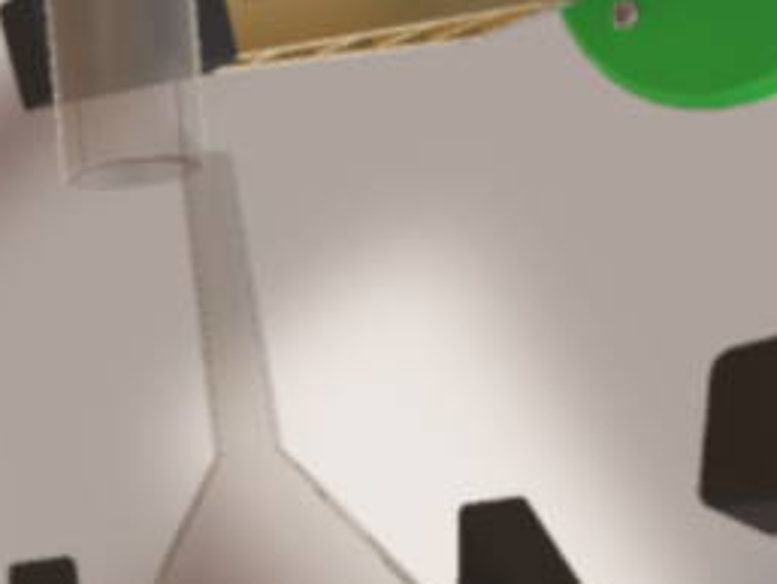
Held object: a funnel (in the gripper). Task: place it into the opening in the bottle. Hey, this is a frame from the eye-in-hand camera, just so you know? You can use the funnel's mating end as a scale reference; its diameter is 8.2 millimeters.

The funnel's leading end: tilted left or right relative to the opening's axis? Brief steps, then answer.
Leading end at [205, 162]
30 mm back along its center line: [242, 411]
If it were straight, that would be at [225, 417]
The difference has a component of 15.9 px right
At about 8.53 px/mm, that's 15.9 / 8.53 = 1.9 mm
Its back end leans asin(1.9 / 30) = 4° that way, so its leading end points left
=> left
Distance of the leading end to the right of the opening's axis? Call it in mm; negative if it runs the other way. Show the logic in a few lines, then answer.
Leading end at [205, 162], opening at [134, 174]
Gap along the axis ≈ 0.6 mm
Pushed straight in, it lands at [205, 157]
Its miss has a component of 72.1 px right
Scale that way ≈ 8.39 px/mm
Offset = 72.1 / 8.39 = 8.6 mm
=> 8.6
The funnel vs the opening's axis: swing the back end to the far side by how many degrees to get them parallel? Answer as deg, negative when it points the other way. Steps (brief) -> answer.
If it were straight, the funnel would be seen about 78° from end-on
It's seen about 70° from end-on
Its back end leans 78 - 70 = 8° to the near side, so its leading end points to the far side
=> 8
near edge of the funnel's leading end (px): [205, 152]
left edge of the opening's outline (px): [83, 180]
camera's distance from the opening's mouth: 18.2 cm
